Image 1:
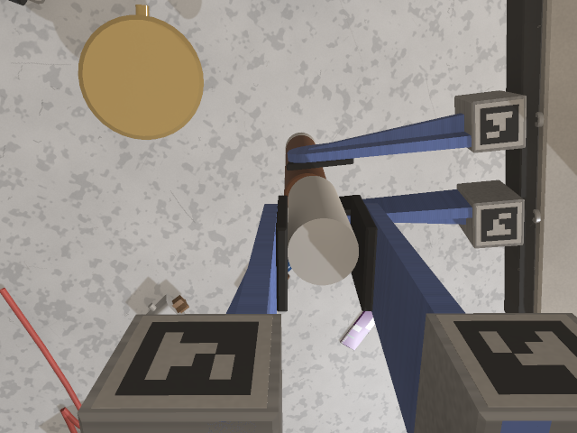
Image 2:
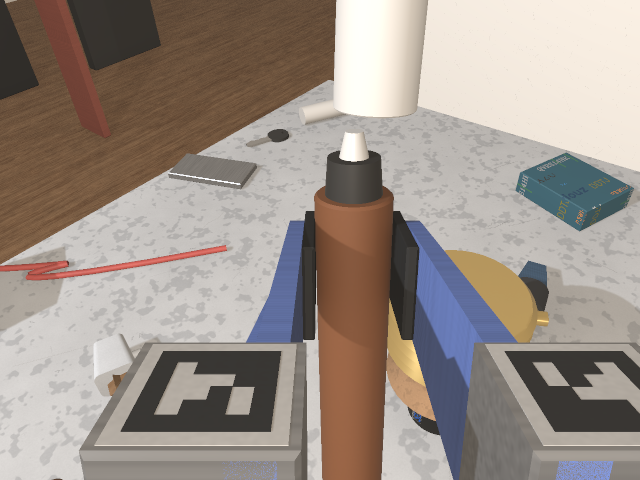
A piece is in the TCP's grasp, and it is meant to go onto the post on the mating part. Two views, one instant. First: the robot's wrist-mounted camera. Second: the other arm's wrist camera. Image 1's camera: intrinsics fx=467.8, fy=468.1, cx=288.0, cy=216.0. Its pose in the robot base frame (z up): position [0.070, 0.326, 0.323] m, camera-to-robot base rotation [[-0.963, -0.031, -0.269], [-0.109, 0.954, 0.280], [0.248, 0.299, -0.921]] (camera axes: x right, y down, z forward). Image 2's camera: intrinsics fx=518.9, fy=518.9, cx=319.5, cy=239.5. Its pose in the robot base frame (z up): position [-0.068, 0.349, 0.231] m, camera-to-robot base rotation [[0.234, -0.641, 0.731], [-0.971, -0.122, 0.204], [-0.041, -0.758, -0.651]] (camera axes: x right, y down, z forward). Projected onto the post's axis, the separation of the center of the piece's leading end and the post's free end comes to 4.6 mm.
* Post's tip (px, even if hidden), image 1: (308,207)
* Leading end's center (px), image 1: (312,200)
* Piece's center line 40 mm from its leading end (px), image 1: (321,241)
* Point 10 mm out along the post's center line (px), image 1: (309,217)
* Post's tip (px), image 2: (354,131)
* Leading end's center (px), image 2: (374,108)
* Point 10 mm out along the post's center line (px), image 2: (354,78)
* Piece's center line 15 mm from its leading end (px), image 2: (380,24)
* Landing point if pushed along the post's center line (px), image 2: (374,132)
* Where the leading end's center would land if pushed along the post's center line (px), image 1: (312,195)
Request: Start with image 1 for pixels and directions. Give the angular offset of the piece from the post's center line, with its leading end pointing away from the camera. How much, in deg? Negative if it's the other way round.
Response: 2
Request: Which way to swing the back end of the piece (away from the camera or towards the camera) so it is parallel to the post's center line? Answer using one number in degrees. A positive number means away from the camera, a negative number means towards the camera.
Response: 2
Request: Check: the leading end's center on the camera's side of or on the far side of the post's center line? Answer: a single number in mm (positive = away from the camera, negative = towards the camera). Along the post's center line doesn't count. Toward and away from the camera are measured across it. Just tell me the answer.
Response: -3.7
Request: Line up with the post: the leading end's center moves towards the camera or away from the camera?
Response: Away
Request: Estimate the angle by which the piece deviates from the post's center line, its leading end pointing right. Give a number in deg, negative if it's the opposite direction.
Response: 0
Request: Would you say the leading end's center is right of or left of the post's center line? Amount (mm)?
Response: Right, 1.7 mm
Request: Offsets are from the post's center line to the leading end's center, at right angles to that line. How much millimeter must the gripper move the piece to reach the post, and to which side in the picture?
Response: 1.7 mm to the left
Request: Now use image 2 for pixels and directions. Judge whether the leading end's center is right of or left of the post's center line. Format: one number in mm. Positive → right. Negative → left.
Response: 3.9
